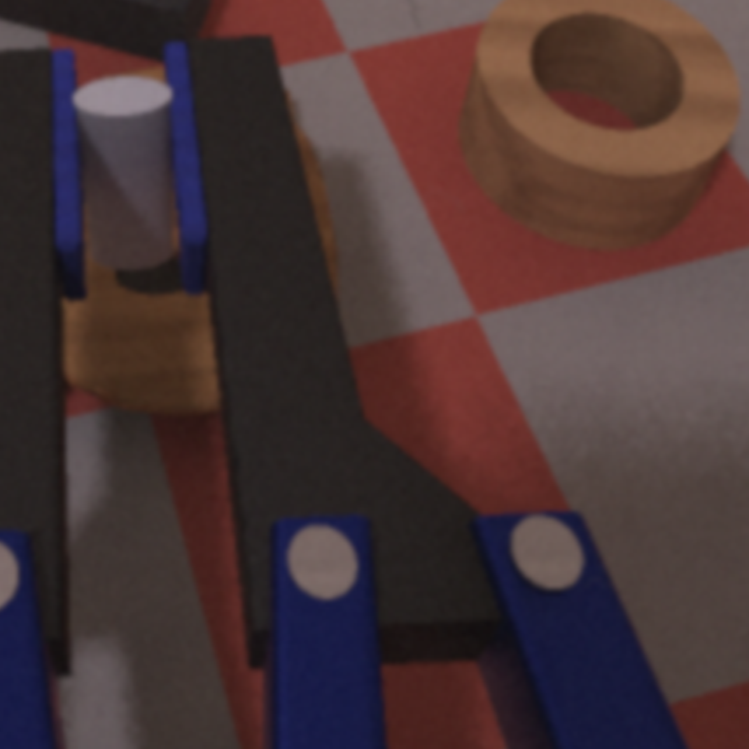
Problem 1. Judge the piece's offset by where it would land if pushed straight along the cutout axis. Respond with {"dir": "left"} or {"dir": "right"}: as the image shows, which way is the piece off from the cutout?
{"dir": "left"}
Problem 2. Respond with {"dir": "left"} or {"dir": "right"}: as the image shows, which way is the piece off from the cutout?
{"dir": "left"}
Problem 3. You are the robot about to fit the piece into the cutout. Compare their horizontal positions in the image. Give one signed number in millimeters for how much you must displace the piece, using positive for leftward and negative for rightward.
-2.9 mm
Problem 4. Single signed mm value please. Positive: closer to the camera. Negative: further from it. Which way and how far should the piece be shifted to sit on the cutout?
-3.7
